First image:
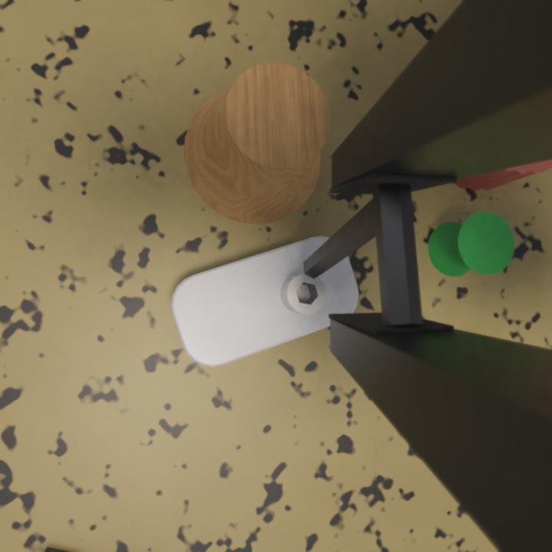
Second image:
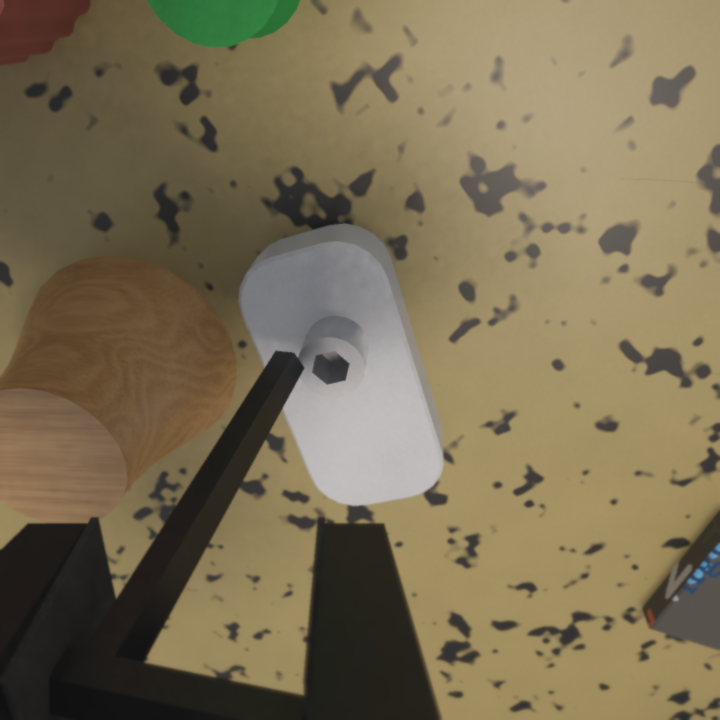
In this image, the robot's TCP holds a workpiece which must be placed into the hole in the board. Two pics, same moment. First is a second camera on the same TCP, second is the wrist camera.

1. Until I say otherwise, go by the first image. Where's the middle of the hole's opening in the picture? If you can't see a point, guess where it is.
[307, 293]

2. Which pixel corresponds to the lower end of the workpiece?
[313, 268]

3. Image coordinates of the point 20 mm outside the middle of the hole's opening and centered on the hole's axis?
[324, 292]

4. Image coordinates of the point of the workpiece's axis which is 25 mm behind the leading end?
[332, 252]

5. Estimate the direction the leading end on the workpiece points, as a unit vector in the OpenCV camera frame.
[-0.16, 0.17, 0.97]

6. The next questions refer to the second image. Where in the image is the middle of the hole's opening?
[330, 368]

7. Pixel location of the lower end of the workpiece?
[286, 364]

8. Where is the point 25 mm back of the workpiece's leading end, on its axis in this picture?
[243, 438]

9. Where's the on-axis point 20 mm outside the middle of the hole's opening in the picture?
[316, 420]

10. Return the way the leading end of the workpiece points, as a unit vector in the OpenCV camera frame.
[0.21, -0.51, 0.83]

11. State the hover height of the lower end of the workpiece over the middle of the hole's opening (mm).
2

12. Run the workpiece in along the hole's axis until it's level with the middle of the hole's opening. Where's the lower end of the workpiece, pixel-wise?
[289, 359]

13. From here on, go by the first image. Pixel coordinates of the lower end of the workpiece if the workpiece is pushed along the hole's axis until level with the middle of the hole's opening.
[311, 268]

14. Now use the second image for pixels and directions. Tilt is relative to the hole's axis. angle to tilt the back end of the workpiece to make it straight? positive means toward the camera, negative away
+5°

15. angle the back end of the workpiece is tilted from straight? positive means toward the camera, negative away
-5°

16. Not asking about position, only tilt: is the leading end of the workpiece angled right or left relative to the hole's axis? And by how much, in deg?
6° right

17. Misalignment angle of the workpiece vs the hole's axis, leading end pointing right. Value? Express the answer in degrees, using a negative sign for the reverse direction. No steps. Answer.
+6

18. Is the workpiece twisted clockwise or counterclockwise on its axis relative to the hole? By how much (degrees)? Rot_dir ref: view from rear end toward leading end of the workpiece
17° clockwise

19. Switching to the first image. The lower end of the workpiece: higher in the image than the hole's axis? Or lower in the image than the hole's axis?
higher
